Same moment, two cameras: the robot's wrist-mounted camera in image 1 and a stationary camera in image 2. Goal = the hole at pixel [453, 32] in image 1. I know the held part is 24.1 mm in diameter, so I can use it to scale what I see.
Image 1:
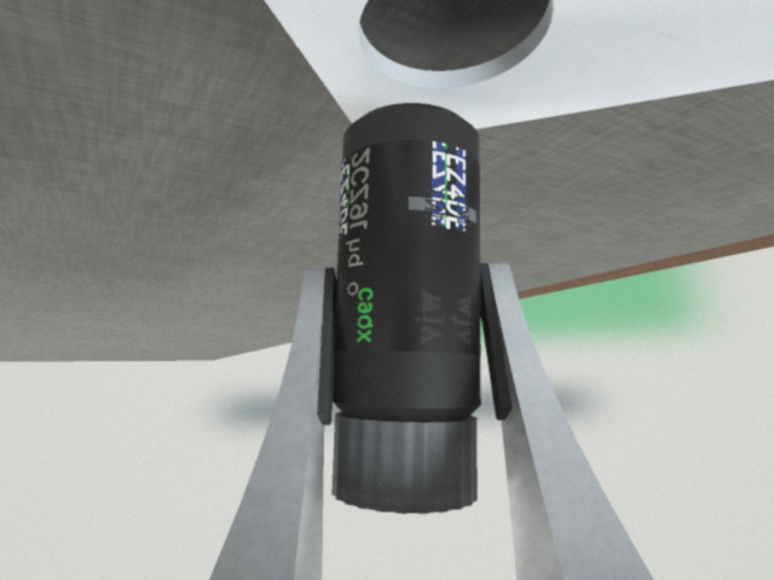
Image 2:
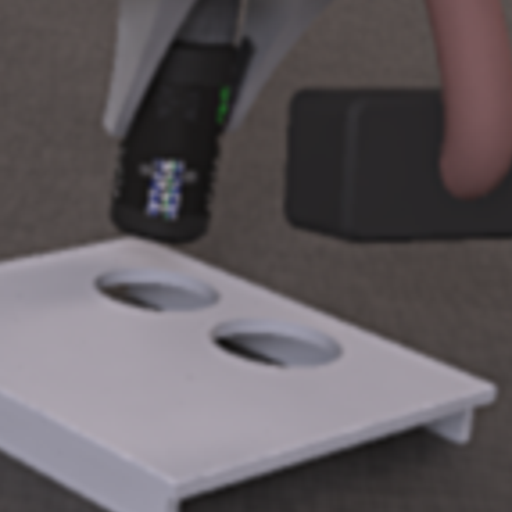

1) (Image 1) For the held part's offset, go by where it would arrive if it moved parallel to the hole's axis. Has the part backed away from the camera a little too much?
Yes

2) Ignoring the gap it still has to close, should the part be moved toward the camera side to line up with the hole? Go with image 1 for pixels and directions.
Yes

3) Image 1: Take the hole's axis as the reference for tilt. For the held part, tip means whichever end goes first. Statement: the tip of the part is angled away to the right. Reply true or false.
true

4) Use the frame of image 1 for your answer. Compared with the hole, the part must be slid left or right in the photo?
Right
